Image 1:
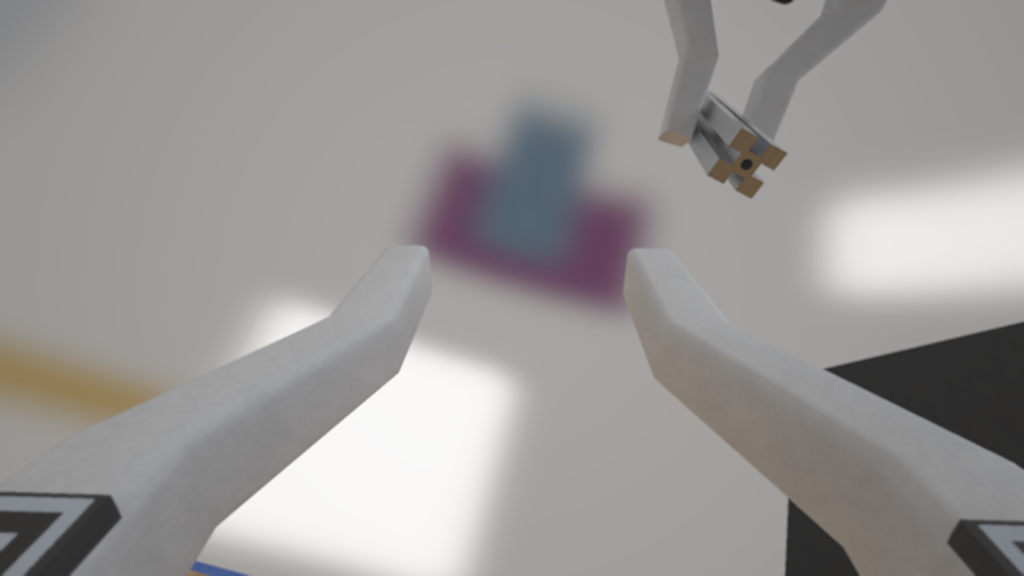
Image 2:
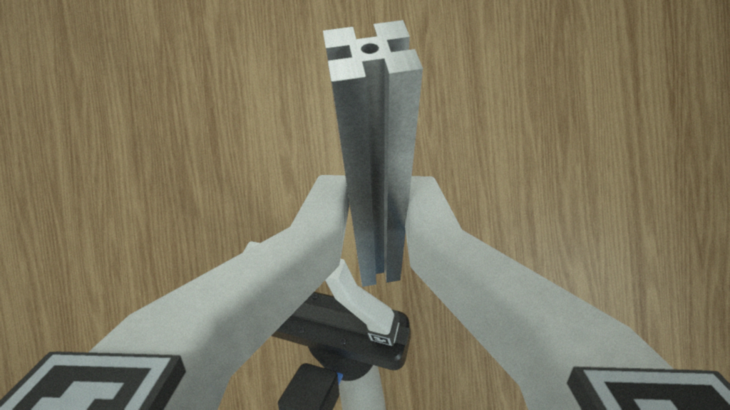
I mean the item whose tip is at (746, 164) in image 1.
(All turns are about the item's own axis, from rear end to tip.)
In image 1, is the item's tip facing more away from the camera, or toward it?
Toward
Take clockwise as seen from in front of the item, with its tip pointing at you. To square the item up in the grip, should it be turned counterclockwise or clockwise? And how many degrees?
Counterclockwise, 11°
